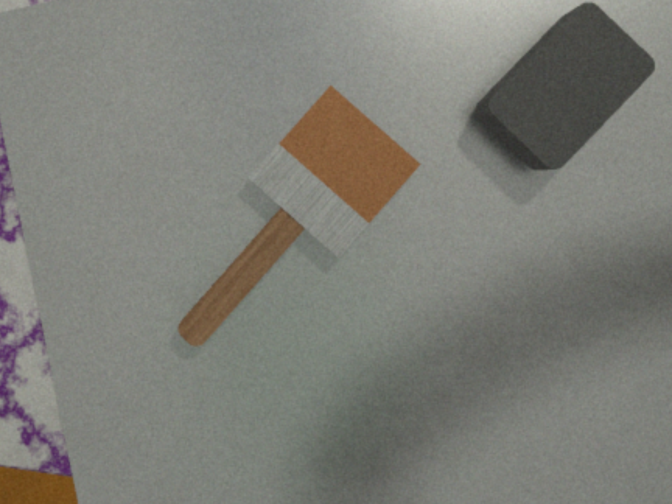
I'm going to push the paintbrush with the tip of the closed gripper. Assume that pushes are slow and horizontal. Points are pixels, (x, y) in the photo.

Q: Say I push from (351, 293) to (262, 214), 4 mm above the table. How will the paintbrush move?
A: It slides, and turns clockwise by about 30° (seen from above).
